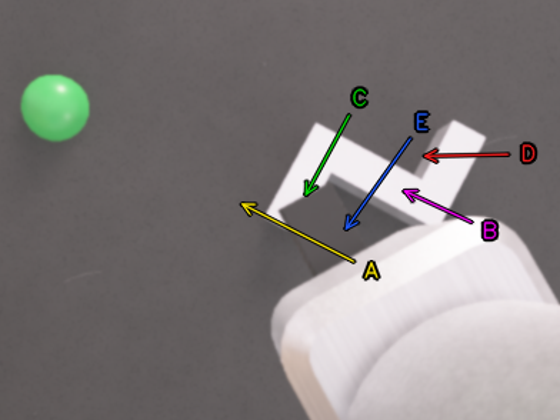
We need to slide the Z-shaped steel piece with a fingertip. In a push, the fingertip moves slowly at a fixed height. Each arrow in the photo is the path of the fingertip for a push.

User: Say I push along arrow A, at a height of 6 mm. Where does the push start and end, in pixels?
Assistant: From [353, 261] to [242, 204]

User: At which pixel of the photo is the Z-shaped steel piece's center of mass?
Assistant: [371, 179]

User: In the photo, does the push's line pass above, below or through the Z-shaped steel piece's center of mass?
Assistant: Below it

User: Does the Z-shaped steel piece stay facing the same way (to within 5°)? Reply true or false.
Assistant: false
